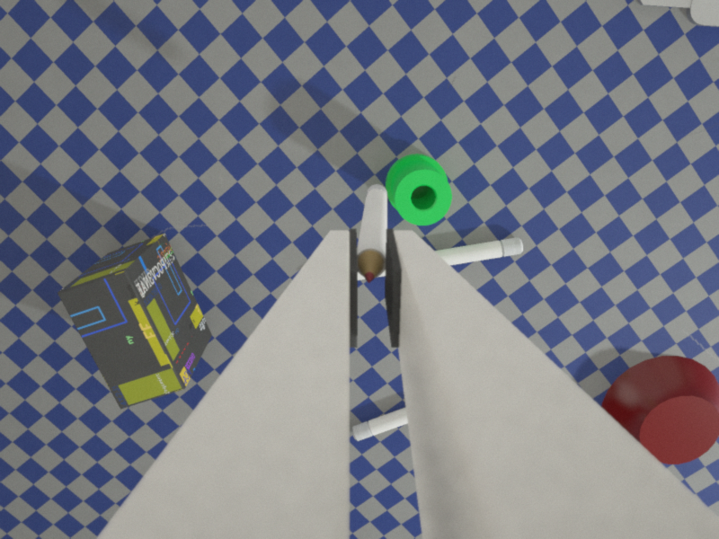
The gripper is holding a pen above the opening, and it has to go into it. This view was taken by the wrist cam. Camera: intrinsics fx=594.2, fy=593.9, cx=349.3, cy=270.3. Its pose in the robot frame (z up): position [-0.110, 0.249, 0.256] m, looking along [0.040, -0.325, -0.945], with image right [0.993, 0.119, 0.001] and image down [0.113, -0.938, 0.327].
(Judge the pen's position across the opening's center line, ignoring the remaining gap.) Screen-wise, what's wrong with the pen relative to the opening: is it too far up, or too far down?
It's too far up on the screen.
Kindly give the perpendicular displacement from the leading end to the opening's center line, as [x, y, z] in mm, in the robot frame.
[19.1, -2.1, 0.0]
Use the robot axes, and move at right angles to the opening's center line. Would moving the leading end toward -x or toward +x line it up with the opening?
+x
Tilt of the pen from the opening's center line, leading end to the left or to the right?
Right
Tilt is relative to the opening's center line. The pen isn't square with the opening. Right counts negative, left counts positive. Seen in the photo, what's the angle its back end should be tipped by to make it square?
-4°
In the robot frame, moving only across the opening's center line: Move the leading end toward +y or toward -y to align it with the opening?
-y
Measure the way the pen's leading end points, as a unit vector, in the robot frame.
[0.06, 0.00, -1.00]
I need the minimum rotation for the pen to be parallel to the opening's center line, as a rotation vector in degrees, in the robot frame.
[0, 4, 0]
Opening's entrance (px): (423, 198)
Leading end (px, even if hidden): (376, 193)
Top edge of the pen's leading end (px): (377, 186)
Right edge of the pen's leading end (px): (384, 193)
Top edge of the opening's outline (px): (423, 185)
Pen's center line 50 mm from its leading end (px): (373, 228)
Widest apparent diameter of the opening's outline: 25 px
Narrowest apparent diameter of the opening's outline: 24 px
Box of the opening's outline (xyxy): [411, 185, 435, 210]
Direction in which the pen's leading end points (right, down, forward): [0.06, -0.32, 0.94]
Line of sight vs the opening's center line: 14°
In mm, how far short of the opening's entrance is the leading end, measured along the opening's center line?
Hard to tell from nearly end-on: probably 0 to 25 mm. A side view would settle it.
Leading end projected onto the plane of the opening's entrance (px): (375, 186)
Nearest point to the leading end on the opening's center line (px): (427, 205)
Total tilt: 4°
